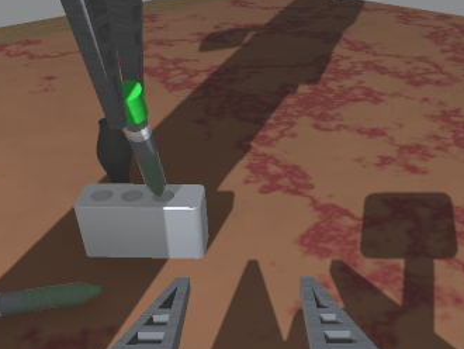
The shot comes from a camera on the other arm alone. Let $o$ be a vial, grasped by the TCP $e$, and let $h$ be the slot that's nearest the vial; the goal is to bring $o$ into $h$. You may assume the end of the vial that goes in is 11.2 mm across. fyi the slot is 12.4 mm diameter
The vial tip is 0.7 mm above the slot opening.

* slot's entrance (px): (163, 196)
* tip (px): (159, 194)
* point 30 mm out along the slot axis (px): (156, 147)
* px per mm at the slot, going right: 1.8
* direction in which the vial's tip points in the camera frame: [0.03, 0.54, 0.84]
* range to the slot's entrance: 27.8 cm
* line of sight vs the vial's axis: 39°
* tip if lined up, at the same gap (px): (163, 195)
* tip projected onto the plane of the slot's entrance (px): (159, 195)

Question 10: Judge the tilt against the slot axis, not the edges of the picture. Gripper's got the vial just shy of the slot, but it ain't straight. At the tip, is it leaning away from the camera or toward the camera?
Away

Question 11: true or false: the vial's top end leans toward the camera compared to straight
true

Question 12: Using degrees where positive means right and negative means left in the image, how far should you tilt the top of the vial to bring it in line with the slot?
6°

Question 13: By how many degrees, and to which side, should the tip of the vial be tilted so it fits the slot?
6° to the left
